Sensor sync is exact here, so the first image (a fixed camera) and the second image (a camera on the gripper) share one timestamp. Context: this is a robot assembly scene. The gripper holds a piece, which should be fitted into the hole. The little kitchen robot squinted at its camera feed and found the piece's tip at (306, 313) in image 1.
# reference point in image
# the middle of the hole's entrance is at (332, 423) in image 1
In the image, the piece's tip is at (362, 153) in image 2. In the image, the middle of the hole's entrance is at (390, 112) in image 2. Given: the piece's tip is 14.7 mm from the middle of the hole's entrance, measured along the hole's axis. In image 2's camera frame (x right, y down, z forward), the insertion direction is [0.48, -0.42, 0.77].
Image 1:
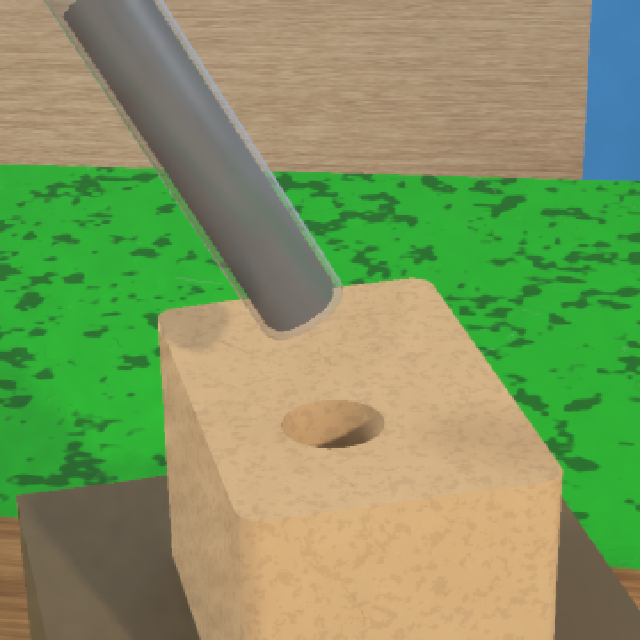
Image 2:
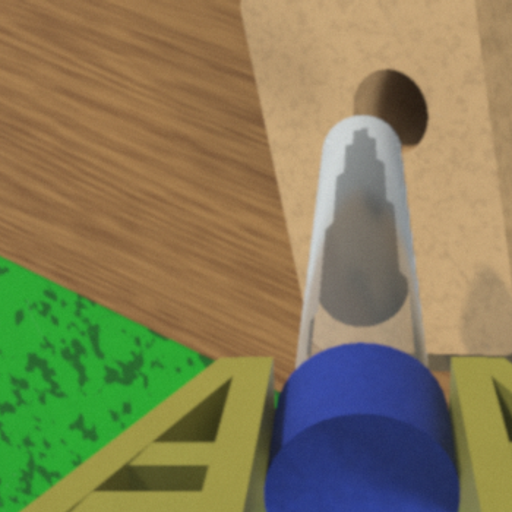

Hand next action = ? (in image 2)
Swing the piece's back end 14 deg up in the image and 26 deg farther from the camera, pivoting on its tip. Shift the piece 4 mm up in the image and 2 mm farther from the camera. Then guide it straight in.
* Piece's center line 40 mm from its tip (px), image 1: (138, 55)
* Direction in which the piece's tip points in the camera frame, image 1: [0.55, 0.74, 0.39]
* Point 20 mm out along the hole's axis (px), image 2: (325, 142)
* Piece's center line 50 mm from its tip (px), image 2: (362, 288)
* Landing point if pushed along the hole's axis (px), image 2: (407, 131)
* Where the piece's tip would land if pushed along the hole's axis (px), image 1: (308, 415)
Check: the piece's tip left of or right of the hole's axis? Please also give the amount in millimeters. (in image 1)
Left, 3 mm
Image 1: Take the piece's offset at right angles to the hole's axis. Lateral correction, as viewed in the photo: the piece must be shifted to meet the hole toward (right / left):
Right
